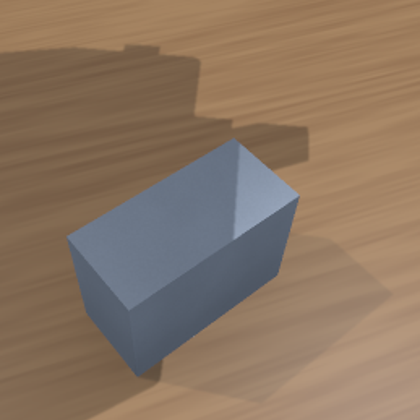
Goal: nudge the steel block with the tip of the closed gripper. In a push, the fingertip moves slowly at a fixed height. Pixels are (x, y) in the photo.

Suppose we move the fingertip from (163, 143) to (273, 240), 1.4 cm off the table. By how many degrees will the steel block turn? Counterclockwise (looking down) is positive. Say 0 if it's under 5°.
-40
